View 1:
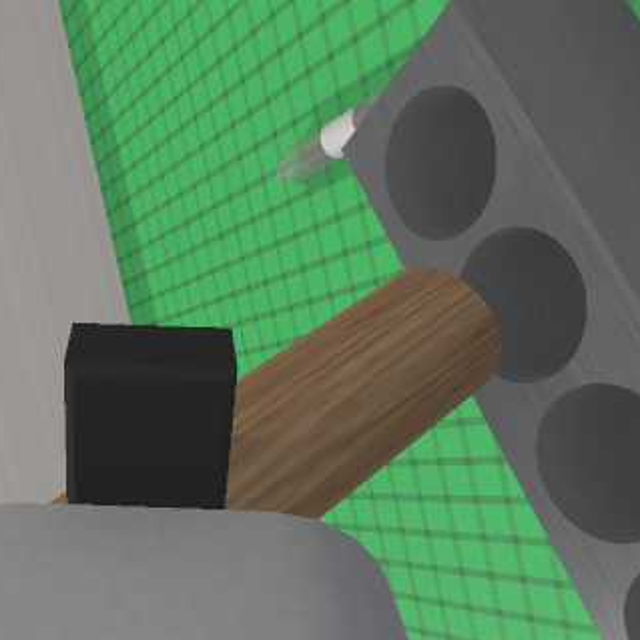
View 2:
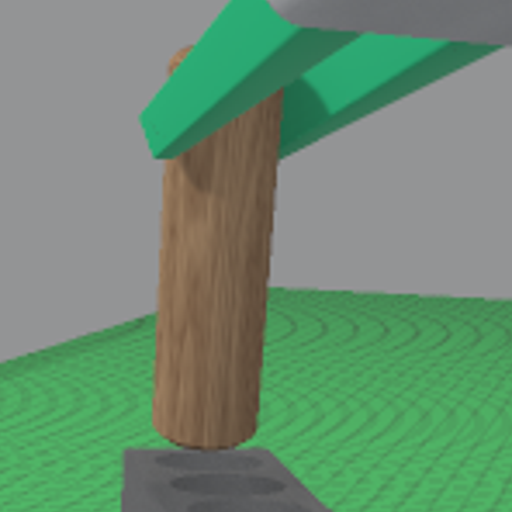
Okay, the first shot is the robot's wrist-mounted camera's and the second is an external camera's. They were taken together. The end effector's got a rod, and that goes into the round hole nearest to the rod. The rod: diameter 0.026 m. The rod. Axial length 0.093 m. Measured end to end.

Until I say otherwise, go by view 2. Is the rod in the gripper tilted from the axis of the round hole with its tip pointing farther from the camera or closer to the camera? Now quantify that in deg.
17 degrees farther
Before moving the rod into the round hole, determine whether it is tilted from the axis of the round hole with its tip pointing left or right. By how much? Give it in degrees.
2 degrees left
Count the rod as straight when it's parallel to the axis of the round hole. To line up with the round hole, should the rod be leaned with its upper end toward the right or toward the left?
Its upper end should be leaned toward the left.
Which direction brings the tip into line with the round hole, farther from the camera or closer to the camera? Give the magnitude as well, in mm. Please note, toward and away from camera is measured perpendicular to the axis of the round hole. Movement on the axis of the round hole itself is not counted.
1 mm closer
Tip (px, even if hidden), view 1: x=441, y=329
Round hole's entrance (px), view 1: x=516, y=306
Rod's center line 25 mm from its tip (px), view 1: x=358, y=389
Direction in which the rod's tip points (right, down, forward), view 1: [0.74, -0.49, 0.46]
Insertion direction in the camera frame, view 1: [0.88, -0.23, 0.41]
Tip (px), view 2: x=204, y=431
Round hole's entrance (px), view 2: x=228, y=484
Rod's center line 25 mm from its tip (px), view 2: x=210, y=337
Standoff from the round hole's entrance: 13 mm
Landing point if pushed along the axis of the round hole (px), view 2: x=202, y=483
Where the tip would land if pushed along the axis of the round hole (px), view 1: x=492, y=317
